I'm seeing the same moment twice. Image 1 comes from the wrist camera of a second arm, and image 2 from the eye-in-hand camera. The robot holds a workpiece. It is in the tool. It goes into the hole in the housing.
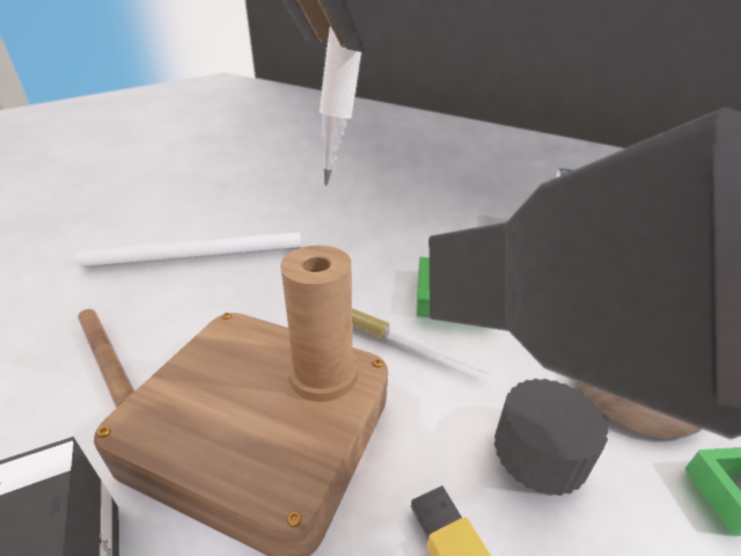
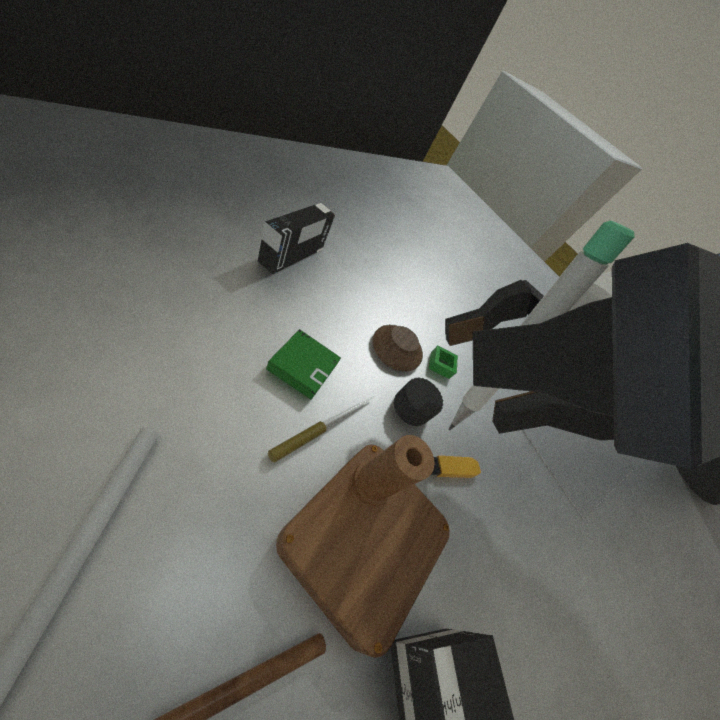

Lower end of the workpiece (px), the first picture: x=325, y=185
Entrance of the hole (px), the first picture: x=316, y=263
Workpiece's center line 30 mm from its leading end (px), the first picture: x=342, y=66
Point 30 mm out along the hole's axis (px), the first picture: x=309, y=171
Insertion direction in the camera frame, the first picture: [-0.02, 0.82, 0.58]
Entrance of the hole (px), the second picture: x=414, y=456
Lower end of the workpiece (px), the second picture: x=449, y=429
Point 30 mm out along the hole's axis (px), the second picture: x=451, y=433
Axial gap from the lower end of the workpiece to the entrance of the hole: 26.3 mm
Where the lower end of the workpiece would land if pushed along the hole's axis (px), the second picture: x=417, y=449
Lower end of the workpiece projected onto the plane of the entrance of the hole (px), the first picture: x=329, y=264

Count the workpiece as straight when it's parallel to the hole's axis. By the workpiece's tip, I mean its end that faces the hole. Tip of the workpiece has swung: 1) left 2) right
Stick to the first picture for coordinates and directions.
1

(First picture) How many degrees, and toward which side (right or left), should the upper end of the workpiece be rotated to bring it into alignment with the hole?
10° to the left

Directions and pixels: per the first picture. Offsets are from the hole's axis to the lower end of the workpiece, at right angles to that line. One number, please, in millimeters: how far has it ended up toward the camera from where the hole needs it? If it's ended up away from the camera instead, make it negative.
+1.3 mm

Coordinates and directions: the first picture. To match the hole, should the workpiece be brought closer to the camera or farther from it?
Farther

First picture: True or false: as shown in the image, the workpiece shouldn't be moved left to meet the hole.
False

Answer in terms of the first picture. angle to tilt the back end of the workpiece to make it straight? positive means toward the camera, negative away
+7°

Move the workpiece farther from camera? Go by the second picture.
No
